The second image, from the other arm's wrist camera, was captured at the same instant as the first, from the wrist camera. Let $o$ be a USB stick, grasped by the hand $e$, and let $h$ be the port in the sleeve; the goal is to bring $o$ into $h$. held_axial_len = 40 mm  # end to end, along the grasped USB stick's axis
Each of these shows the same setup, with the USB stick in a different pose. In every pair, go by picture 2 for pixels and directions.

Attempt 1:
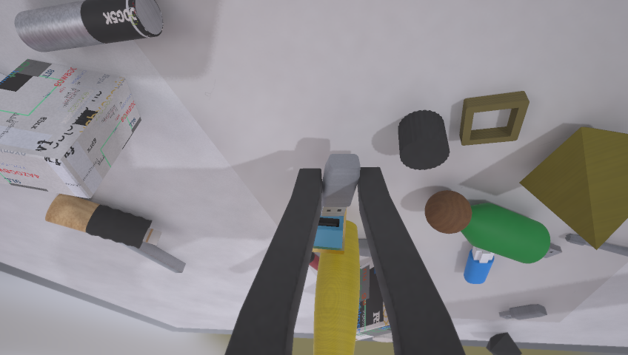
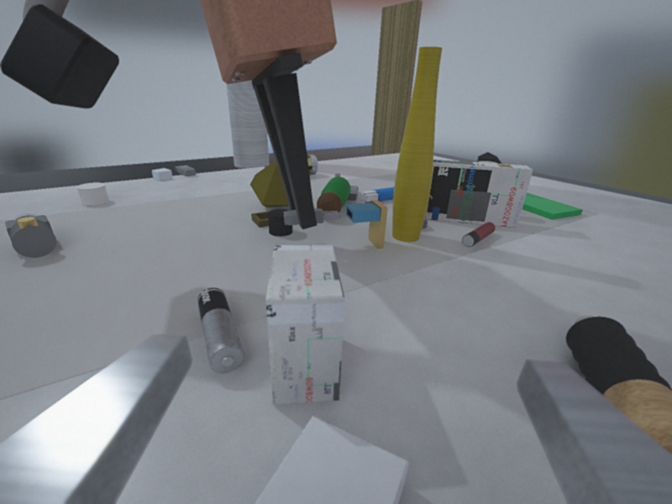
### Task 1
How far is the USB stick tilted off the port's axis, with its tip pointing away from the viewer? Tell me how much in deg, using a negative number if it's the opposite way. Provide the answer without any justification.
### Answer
-8

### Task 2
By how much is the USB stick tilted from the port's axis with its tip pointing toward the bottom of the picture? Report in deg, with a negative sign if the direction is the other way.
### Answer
1

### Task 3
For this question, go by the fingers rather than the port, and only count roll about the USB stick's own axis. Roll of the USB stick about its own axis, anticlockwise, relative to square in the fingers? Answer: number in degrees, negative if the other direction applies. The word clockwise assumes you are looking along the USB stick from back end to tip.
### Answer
6

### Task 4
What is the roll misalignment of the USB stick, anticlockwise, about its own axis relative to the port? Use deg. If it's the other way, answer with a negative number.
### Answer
11

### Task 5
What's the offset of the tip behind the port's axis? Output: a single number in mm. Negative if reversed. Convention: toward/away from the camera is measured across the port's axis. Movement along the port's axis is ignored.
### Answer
2.5

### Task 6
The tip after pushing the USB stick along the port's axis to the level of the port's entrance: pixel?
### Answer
(348, 213)

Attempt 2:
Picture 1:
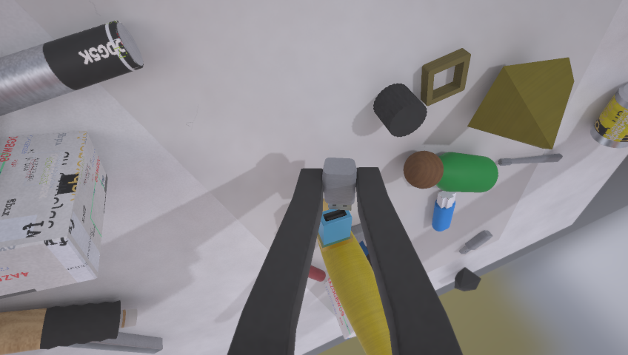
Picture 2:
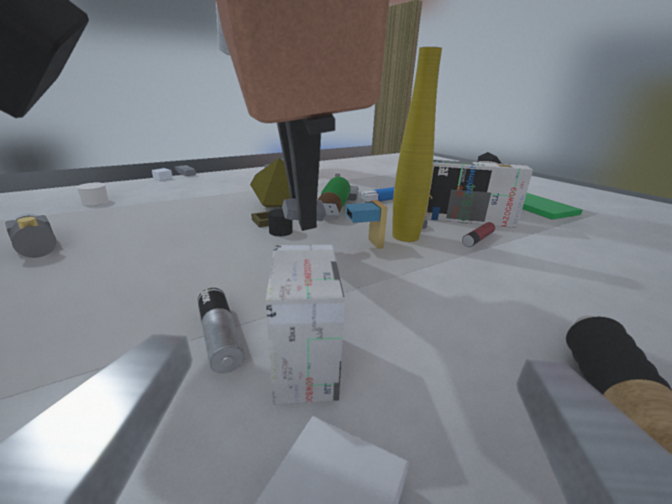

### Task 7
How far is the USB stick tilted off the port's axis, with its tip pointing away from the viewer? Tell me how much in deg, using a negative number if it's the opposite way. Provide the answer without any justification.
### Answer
9

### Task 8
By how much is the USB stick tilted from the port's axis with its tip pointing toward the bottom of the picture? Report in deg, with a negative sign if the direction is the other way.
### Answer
6

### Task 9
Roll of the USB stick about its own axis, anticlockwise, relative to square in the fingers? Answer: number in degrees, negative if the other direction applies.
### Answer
-5

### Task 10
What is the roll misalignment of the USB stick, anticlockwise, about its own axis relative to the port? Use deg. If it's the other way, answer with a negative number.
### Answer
-26

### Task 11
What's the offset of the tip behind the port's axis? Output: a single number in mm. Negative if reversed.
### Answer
1.5

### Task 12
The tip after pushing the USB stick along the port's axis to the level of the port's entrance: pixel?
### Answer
(348, 210)
